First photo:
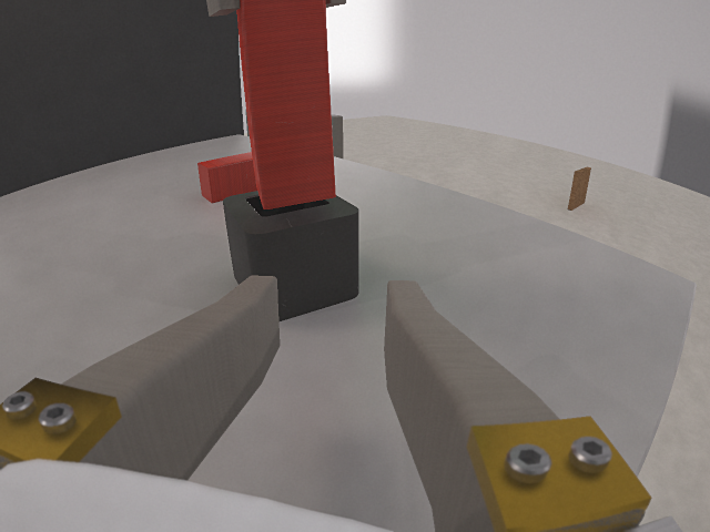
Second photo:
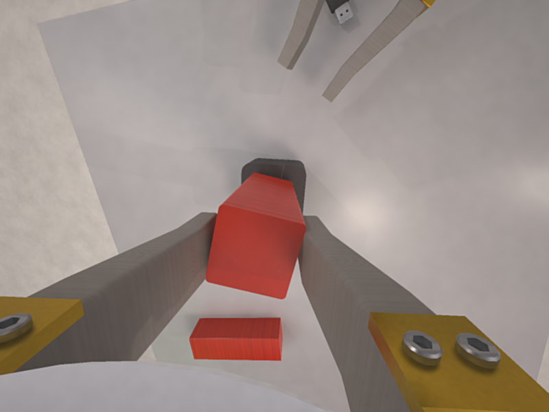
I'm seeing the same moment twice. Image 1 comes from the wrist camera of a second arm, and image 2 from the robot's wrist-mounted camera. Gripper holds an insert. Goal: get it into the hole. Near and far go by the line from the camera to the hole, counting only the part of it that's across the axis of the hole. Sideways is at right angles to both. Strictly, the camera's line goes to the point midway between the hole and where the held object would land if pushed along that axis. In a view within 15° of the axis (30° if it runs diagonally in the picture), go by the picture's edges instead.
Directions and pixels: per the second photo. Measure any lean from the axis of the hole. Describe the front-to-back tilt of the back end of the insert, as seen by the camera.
Leaning toward the camera
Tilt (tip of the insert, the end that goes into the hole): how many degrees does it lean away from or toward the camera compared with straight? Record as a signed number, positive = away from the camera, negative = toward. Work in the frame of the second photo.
4°
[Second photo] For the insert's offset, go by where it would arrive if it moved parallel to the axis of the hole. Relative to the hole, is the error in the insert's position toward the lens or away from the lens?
Toward the lens
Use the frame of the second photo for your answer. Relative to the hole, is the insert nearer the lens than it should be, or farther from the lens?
Nearer
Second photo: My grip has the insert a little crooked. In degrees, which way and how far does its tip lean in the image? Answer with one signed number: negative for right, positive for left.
2°
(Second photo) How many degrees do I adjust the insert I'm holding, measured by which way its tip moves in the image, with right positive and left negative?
2°
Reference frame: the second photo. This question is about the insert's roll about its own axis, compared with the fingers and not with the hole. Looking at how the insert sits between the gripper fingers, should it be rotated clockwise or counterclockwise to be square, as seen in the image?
Counterclockwise
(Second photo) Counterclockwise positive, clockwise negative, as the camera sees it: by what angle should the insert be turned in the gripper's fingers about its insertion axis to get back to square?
12°
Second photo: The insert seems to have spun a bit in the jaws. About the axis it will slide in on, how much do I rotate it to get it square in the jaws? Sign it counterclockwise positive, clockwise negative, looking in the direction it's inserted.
12°
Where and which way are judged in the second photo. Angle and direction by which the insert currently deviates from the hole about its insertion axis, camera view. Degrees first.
11° clockwise
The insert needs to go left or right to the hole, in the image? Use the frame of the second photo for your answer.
Right
